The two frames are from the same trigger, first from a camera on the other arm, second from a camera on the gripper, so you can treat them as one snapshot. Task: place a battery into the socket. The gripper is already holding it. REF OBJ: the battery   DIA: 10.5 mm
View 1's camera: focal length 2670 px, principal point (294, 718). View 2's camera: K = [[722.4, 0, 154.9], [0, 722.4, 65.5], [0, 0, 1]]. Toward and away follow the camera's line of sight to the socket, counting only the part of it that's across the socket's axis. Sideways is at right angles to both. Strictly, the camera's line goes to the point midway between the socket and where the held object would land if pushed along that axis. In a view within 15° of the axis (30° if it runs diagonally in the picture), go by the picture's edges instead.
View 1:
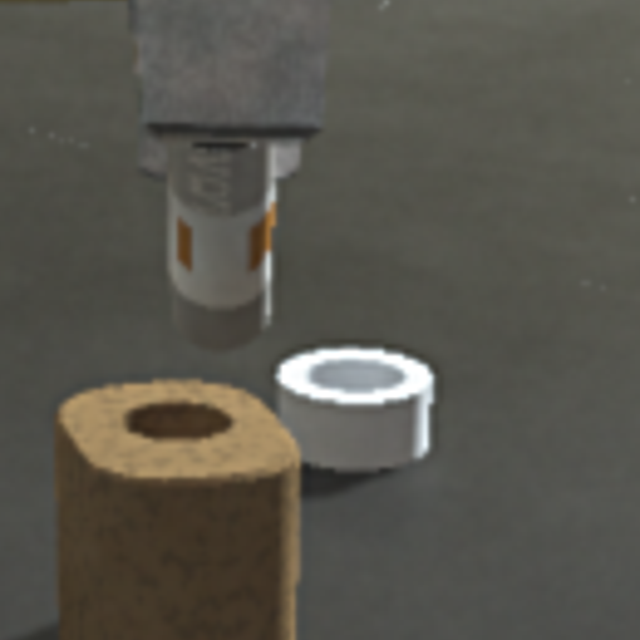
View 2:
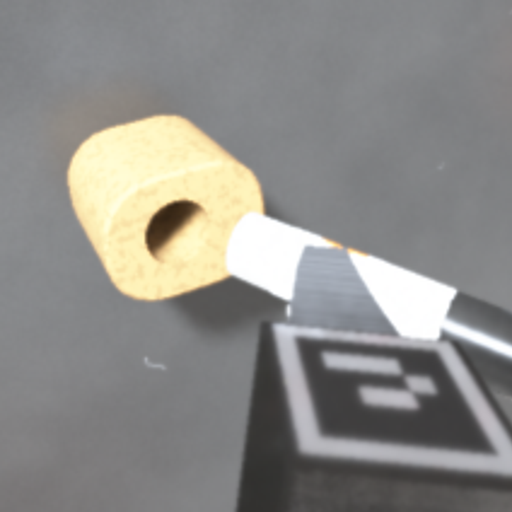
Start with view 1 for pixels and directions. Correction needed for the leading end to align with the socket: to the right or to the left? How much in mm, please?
left, 4.7 mm
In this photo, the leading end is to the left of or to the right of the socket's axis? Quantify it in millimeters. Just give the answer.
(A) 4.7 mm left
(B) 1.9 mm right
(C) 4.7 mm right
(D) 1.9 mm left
C
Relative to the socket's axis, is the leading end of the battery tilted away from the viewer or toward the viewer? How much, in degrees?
away, 35°
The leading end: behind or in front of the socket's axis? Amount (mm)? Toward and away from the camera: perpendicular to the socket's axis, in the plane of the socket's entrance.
in front, 5.2 mm
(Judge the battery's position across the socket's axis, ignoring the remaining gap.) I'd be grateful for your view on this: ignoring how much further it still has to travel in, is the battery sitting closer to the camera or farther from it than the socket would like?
closer
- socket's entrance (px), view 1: (176, 421)
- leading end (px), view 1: (220, 313)
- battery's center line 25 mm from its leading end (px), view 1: (220, 159)
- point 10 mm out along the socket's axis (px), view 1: (176, 334)
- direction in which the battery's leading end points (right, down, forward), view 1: [-0.03, 0.48, 0.88]
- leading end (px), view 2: (242, 243)
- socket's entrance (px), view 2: (177, 232)
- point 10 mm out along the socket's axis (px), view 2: (199, 259)
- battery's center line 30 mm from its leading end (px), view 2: (429, 320)
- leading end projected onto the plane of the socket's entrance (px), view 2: (207, 206)
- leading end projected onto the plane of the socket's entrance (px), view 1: (219, 437)
